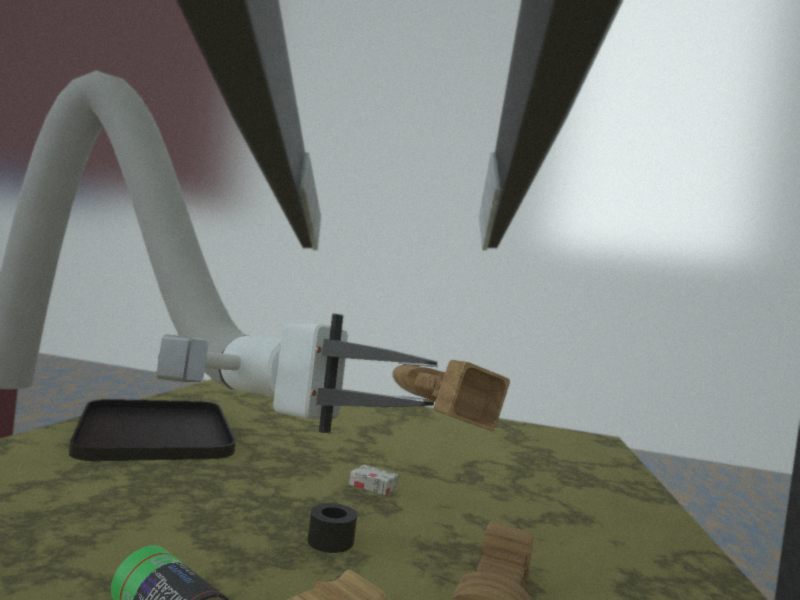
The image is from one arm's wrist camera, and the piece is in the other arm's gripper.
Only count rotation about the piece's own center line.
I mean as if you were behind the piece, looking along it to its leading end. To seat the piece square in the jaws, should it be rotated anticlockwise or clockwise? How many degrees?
14 degrees clockwise

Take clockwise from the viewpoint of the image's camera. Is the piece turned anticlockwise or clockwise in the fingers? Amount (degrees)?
14 degrees clockwise

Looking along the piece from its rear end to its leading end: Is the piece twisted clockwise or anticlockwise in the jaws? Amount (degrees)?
14 degrees anticlockwise
